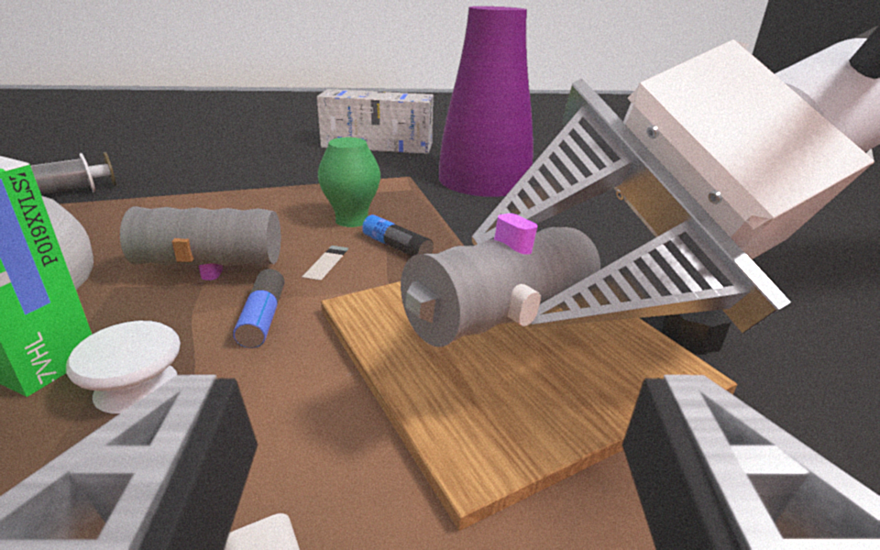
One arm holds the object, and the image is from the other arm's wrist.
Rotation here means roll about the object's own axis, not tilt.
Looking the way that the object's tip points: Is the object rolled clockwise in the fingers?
Yes
